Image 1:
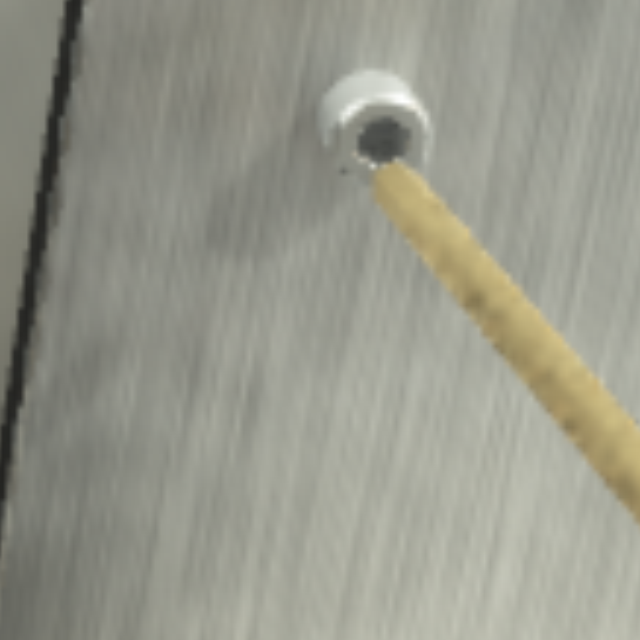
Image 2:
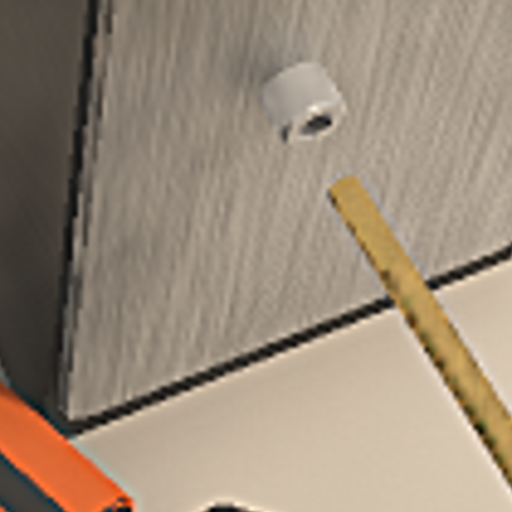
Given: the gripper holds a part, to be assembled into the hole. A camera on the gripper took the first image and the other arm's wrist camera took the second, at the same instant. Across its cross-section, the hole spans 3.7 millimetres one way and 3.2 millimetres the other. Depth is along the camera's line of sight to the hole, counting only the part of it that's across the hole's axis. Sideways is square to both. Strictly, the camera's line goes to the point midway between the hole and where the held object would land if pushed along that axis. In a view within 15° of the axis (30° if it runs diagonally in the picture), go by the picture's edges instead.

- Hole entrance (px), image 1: [382, 142]
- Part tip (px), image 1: [393, 183]
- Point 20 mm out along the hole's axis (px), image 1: [450, 255]
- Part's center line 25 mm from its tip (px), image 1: [488, 296]
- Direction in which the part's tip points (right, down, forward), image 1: [-0.01, -0.30, 0.95]
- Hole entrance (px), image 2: [315, 126]
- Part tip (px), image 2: [341, 186]
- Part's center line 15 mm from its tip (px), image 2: [423, 314]
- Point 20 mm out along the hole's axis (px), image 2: [421, 305]
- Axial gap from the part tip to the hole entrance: 6 mm
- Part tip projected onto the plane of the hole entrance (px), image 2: [309, 131]
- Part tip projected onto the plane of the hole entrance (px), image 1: [372, 149]
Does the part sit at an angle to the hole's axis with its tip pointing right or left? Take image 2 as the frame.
Left
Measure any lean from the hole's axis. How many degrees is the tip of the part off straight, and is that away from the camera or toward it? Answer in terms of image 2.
5.3°, away from the camera
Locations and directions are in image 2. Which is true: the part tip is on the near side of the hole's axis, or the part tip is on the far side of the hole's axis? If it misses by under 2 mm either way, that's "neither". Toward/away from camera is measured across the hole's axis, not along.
neither
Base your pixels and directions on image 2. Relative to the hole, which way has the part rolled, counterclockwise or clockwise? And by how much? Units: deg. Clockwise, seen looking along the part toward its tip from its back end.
Hard to tell from this view: somewhere between 16.0 deg clockwise and 15.0 deg counterclockwise. A closer look or another angle would help.
